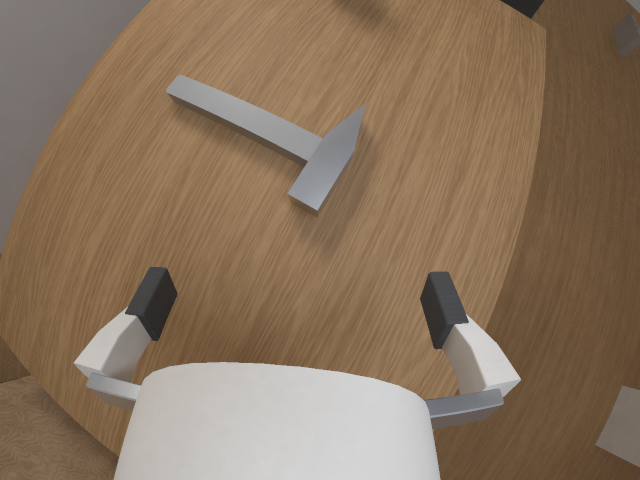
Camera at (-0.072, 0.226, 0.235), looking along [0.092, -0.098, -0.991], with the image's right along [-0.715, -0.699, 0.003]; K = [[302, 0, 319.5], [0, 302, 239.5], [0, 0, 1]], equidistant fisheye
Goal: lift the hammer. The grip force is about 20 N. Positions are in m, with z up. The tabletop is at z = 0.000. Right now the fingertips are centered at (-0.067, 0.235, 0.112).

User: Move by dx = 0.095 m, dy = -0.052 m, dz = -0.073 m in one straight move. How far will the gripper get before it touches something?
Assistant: All the way
